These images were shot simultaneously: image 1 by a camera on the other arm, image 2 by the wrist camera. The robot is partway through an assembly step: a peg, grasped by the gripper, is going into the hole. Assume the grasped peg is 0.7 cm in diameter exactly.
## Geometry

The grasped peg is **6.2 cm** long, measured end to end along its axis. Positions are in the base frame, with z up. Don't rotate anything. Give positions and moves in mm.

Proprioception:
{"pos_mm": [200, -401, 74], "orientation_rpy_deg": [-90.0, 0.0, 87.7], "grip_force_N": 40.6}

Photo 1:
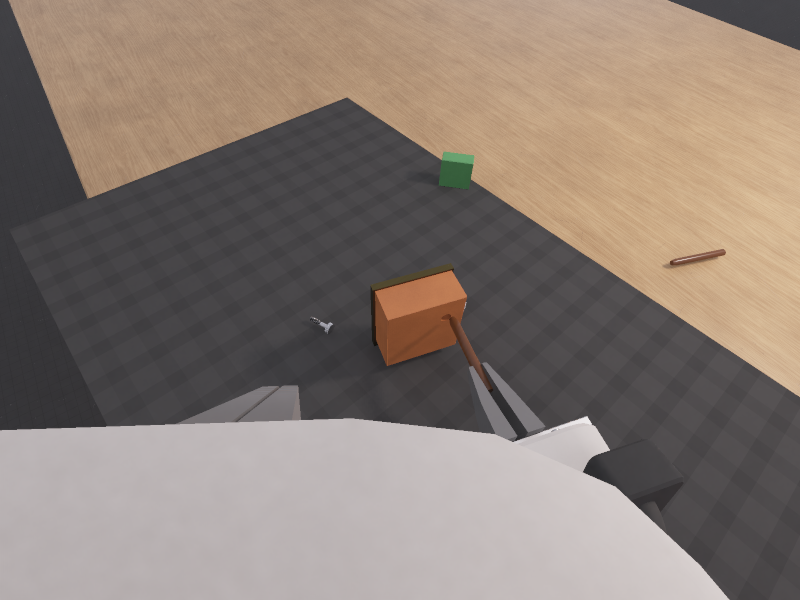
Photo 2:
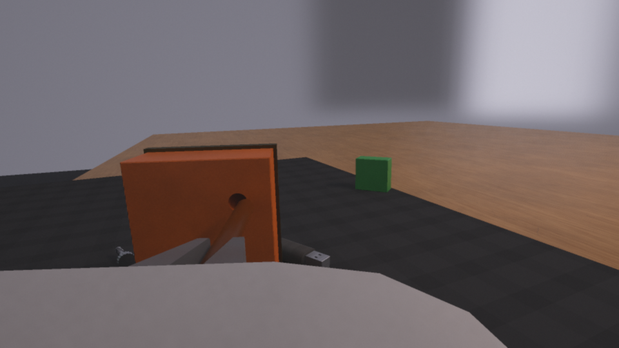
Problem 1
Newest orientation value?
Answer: [-90.0, 0.0, 87.7]
